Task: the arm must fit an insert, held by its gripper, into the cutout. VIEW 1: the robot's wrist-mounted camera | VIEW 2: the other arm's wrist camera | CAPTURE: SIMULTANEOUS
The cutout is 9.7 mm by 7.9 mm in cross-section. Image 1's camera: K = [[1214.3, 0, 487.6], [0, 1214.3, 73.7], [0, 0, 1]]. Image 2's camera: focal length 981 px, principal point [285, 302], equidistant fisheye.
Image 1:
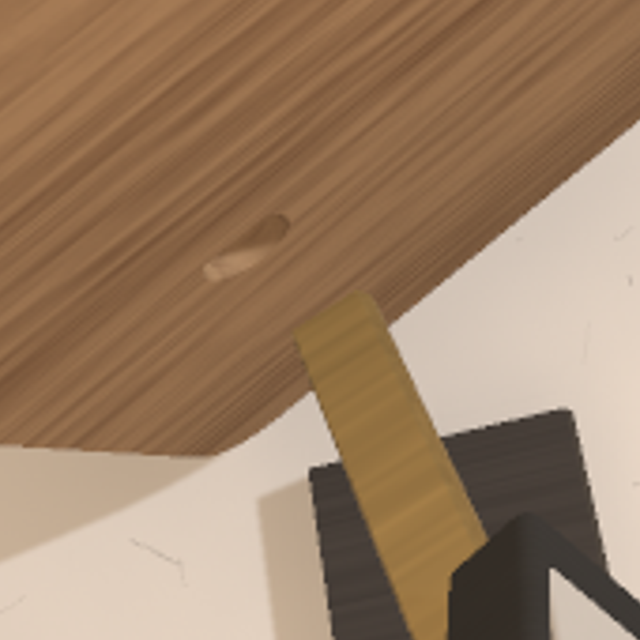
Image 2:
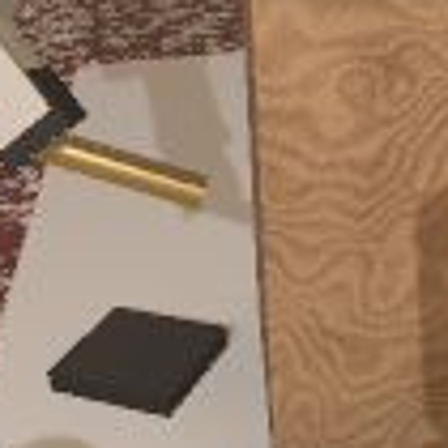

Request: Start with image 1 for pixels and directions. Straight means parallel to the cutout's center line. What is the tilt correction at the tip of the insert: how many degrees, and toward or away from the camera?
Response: 19° toward the camera
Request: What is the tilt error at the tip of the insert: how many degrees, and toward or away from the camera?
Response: 19° away from the camera
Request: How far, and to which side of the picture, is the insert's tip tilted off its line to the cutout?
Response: 9° to the right
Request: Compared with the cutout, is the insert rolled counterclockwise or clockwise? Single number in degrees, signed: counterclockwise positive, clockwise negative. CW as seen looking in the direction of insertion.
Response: -3
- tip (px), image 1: [335, 321]
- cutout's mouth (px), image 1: [247, 247]
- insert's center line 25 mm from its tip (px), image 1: [434, 551]
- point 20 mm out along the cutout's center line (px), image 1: [360, 413]
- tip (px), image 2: [204, 192]
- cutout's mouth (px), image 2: [253, 180]
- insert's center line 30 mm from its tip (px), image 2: [77, 152]
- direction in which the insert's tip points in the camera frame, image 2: [0.95, 0.29, 0.13]
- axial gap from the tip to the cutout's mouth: 11.3 mm
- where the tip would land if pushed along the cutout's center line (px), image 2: [254, 189]
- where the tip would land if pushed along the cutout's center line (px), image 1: [272, 232]
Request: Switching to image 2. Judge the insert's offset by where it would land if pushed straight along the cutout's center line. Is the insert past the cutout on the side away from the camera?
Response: No
